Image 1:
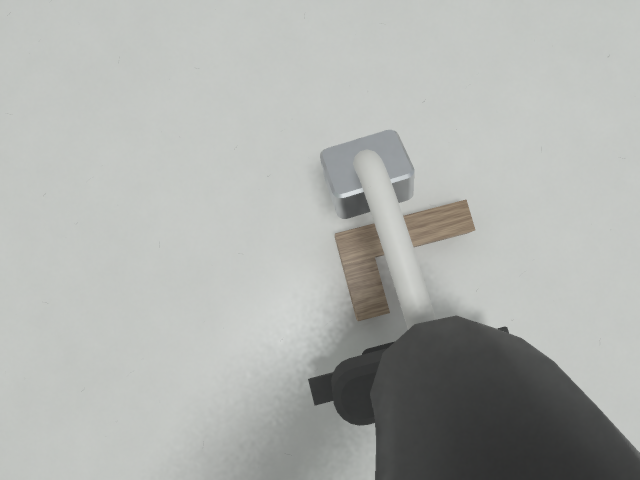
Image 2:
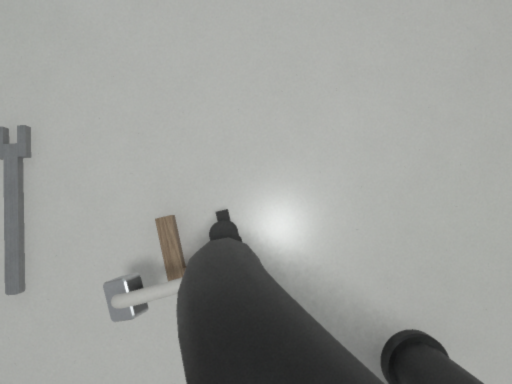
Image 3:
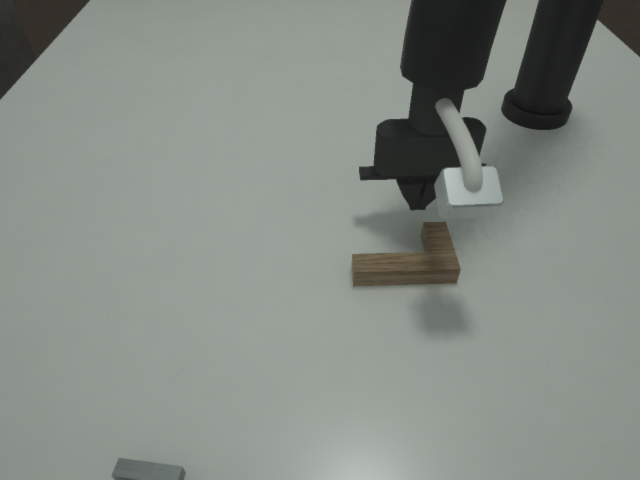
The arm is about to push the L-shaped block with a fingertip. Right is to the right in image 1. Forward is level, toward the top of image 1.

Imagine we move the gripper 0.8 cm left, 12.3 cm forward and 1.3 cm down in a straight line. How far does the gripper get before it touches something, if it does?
About 2.7 cm
